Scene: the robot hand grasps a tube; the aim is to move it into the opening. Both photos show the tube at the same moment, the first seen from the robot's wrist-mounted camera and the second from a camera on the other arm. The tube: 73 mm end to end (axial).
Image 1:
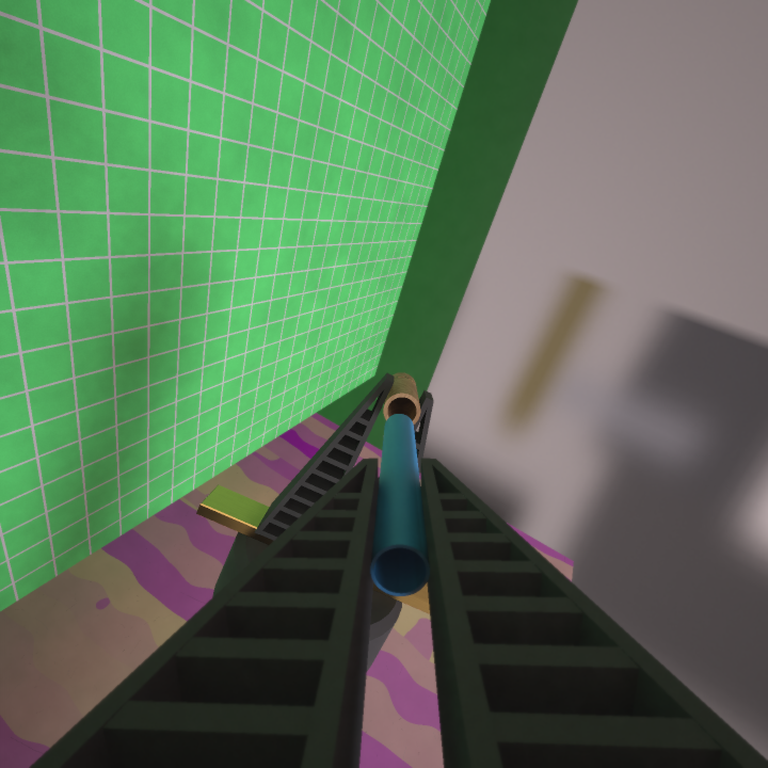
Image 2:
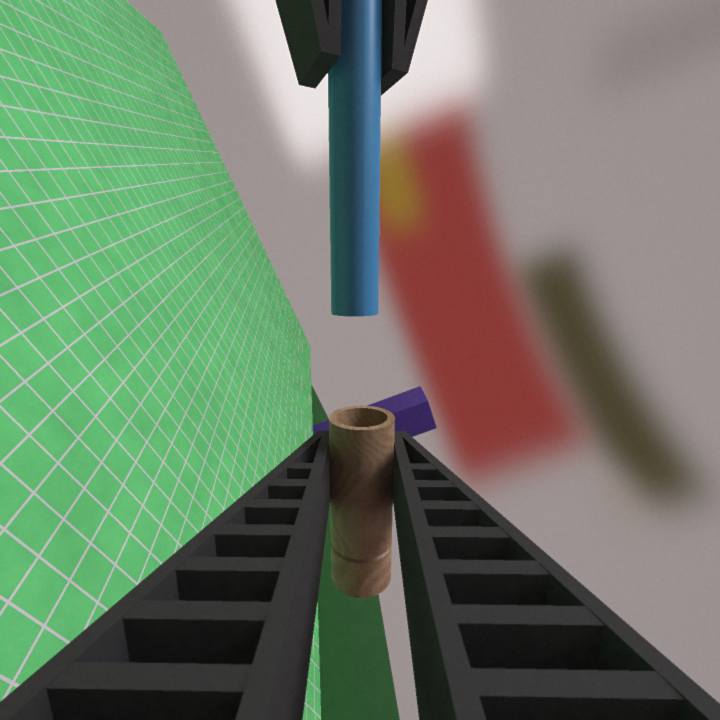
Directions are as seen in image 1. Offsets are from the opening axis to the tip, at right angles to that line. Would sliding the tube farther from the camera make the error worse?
No

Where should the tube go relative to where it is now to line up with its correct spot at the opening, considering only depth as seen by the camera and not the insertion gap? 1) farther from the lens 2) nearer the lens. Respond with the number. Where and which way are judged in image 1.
1

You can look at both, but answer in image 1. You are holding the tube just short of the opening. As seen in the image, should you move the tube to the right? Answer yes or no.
Yes

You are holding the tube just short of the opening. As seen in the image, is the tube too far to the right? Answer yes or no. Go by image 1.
No
